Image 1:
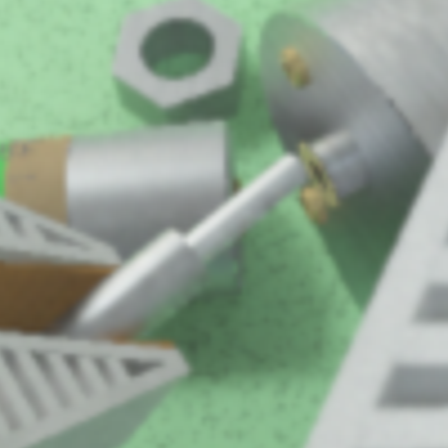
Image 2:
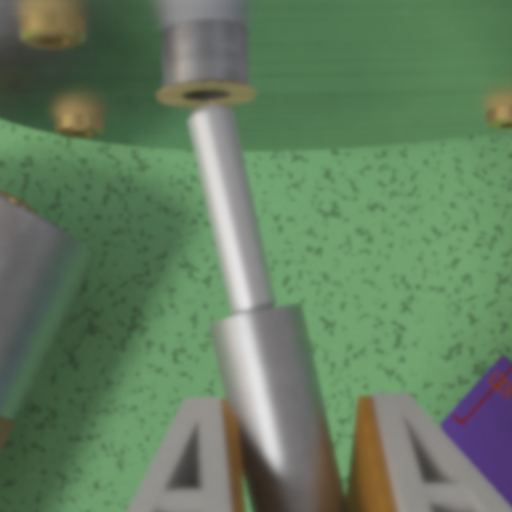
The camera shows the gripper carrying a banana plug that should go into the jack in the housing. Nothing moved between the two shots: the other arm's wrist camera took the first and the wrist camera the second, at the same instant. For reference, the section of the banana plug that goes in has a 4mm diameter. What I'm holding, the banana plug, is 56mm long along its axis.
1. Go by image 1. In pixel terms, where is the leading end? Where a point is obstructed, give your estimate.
(299, 165)

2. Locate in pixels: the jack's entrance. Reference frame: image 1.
(318, 175)

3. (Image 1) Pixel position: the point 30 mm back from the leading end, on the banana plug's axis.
(110, 320)

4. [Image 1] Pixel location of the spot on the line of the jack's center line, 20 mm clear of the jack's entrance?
(178, 253)

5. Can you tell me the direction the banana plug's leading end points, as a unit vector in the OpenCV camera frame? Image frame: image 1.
[0.71, -0.58, 0.40]

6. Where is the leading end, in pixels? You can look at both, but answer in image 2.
(208, 109)

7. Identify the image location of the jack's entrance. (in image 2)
(206, 94)

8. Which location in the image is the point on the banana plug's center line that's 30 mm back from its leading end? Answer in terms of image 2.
(286, 450)

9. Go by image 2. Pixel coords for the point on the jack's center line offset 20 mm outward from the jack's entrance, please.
(211, 319)

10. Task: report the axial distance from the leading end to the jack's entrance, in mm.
2.4 mm

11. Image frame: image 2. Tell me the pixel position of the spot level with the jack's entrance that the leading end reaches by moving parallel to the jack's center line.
(208, 81)

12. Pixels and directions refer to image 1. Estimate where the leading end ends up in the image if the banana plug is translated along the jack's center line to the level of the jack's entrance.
(316, 156)

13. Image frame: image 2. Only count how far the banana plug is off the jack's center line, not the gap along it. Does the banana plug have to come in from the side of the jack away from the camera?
No

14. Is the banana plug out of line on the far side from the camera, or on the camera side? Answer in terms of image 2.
On the camera side, 4.5 mm.

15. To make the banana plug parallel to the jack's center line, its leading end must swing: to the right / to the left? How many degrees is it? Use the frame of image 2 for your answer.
Right, 12°

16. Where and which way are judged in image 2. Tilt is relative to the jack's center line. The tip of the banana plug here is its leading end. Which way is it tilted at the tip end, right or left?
left
